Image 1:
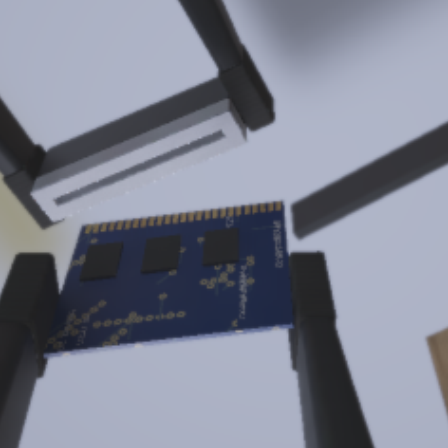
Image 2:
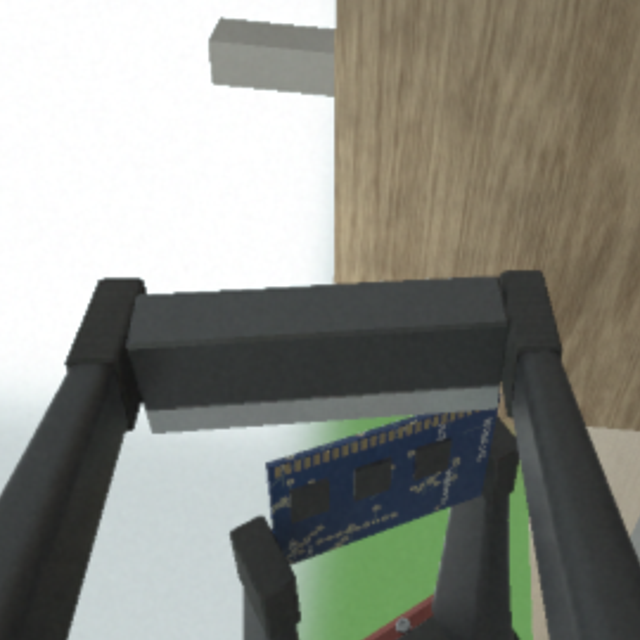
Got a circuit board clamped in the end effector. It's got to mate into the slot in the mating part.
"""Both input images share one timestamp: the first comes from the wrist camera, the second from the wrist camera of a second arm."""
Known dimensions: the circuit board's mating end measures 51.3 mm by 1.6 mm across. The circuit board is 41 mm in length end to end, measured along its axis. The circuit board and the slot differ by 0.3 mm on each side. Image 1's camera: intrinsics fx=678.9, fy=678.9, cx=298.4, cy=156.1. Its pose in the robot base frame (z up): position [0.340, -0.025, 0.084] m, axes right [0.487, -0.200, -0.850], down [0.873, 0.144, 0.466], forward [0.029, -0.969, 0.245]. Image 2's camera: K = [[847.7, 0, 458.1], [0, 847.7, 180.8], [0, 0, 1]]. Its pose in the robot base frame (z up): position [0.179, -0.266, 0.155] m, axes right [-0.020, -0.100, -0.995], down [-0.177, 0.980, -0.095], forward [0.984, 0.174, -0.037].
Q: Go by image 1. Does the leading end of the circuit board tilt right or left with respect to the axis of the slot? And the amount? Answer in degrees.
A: 2 degrees right
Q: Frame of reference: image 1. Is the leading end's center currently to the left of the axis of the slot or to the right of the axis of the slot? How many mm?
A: 13.2 mm right
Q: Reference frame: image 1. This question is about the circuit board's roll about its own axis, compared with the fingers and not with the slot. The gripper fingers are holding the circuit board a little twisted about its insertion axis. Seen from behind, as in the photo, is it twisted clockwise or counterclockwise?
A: Counterclockwise
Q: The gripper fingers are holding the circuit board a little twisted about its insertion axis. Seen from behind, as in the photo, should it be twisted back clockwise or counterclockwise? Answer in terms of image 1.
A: Clockwise
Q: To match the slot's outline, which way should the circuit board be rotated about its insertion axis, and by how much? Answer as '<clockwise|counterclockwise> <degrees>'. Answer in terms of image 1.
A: counterclockwise 17
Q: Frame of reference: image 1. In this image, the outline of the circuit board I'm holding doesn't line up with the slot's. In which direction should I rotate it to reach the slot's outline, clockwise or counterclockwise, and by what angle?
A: Counterclockwise, 17°.
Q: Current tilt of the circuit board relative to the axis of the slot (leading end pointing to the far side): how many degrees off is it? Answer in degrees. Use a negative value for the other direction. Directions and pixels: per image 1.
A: -1
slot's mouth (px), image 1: (138, 168)
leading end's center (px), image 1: (183, 214)
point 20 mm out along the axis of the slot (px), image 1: (130, 212)
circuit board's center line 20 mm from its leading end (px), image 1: (176, 268)
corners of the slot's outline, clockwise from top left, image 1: (54, 199), (221, 130), (224, 136), (58, 205)
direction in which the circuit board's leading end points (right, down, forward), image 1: [-0.07, -0.55, 0.83]
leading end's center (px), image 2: (389, 426)
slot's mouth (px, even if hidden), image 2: (328, 395)
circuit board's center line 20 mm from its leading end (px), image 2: (385, 479)
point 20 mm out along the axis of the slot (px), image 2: (332, 456)
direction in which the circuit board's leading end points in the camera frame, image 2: [0.09, -0.77, -0.63]
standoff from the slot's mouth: 20.5 mm
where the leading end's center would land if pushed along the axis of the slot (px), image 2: (390, 364)
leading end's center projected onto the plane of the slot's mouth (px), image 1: (186, 169)
